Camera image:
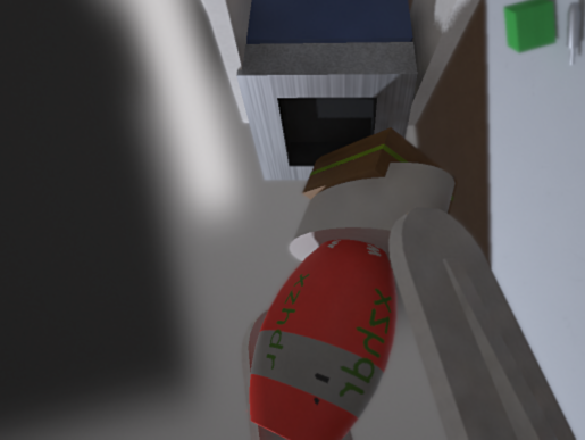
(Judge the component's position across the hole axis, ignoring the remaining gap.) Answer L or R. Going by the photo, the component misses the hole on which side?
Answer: R
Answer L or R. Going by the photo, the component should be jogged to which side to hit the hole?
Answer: L
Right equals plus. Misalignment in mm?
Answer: 10.9 mm
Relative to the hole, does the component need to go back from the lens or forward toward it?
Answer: Forward toward the lens, 3.1 mm.
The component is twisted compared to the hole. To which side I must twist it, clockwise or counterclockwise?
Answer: Counterclockwise
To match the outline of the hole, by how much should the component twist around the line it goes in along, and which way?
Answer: Anticlockwise, 37°.
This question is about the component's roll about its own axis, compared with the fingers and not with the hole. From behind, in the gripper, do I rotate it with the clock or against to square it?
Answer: against
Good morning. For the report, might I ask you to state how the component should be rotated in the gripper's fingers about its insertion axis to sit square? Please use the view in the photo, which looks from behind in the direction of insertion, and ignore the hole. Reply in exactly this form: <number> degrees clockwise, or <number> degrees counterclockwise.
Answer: 4 degrees counterclockwise
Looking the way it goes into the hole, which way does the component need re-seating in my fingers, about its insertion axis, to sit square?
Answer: Counterclockwise
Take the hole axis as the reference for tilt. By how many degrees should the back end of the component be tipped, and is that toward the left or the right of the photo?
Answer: 21°, toward the right.
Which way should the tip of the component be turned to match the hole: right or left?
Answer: Left
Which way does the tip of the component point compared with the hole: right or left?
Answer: Right
